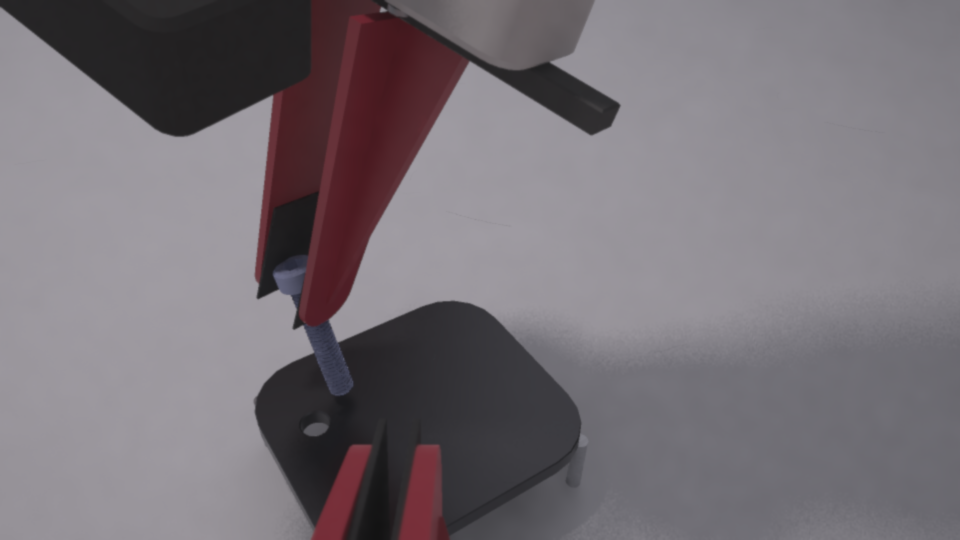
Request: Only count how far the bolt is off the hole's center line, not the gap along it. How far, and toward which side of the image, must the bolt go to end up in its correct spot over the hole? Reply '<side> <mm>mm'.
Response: left 10.0mm
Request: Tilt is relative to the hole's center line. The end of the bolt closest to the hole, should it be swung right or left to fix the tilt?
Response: It should be swung left.
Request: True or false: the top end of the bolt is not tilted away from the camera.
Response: False
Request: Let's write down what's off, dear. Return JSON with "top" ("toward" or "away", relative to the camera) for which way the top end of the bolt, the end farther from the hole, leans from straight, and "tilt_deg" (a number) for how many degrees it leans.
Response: {"top": "away", "tilt_deg": 14}
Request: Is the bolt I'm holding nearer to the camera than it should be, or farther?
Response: It's farther than it should be.
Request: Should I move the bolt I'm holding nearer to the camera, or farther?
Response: I should move it nearer.
